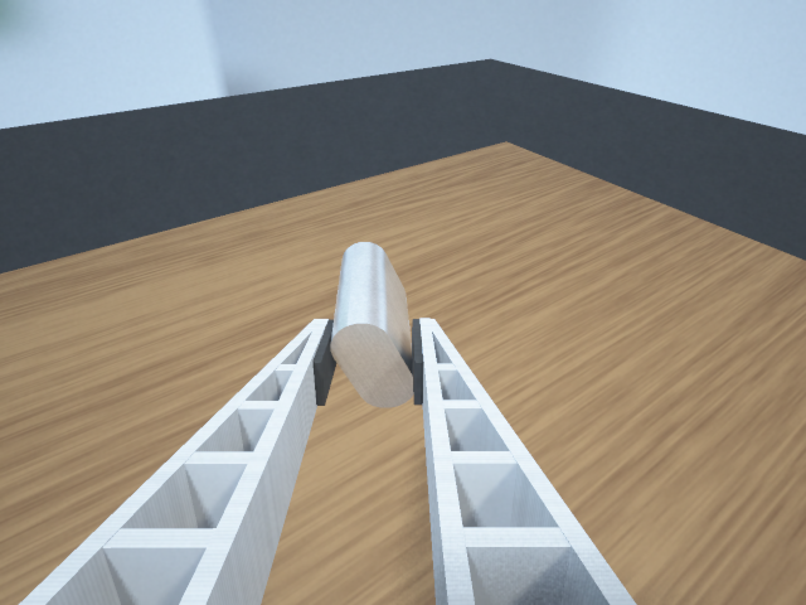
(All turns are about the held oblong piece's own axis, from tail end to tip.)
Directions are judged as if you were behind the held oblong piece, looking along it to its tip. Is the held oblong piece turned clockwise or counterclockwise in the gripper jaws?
counterclockwise
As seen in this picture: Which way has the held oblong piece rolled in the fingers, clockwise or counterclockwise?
counterclockwise
